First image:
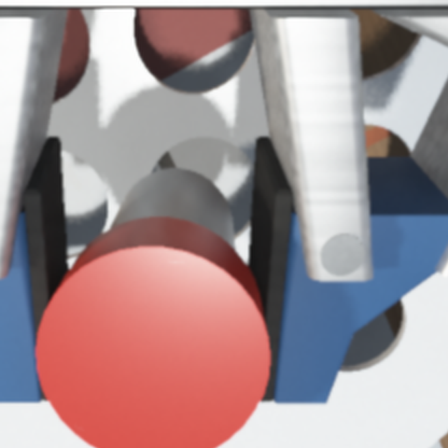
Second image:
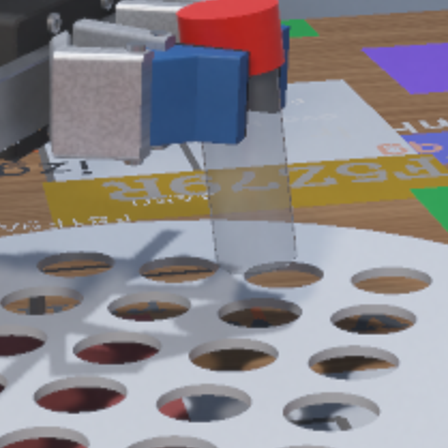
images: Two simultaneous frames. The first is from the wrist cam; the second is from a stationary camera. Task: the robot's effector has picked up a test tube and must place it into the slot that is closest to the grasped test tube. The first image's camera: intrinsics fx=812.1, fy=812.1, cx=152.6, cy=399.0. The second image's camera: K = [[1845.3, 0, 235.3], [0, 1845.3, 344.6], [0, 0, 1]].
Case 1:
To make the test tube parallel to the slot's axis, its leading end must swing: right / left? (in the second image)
left
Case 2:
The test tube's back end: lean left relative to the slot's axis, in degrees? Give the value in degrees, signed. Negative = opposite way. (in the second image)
5
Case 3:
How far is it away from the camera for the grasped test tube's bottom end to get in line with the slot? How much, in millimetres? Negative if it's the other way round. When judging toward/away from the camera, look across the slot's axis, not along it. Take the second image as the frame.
5.6
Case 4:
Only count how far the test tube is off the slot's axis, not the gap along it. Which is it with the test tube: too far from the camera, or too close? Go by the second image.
Too close to the camera, 5.6 mm.
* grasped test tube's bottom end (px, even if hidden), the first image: [174, 226]
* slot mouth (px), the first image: [203, 195]
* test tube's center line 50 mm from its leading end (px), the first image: [159, 316]
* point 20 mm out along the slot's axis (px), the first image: [206, 226]
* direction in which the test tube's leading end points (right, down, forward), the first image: [0.06, -0.41, 0.91]
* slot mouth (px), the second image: [260, 312]
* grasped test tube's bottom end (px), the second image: [257, 261]
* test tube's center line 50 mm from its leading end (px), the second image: [234, 69]
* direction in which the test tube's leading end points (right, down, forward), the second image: [0.12, 0.92, 0.37]
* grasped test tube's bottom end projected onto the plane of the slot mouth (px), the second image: [258, 320]
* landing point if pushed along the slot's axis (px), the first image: [175, 202]
